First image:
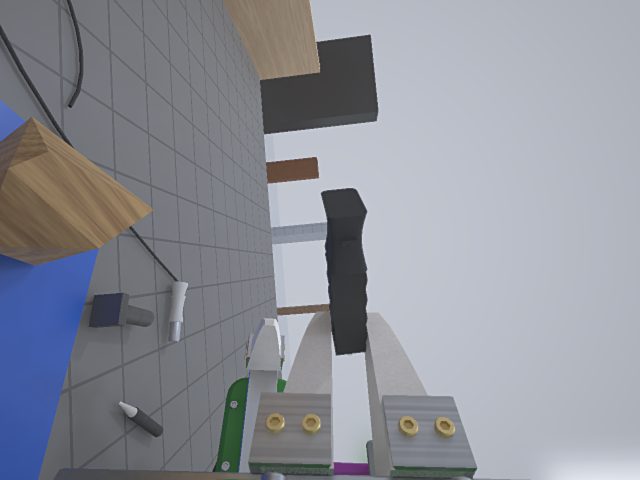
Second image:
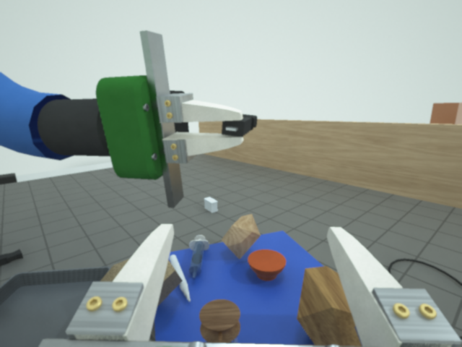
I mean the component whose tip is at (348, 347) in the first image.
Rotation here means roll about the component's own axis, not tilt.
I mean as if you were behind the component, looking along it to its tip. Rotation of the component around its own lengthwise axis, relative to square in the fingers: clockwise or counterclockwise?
counterclockwise
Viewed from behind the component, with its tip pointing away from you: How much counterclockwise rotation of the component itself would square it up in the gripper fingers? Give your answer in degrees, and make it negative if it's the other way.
-7
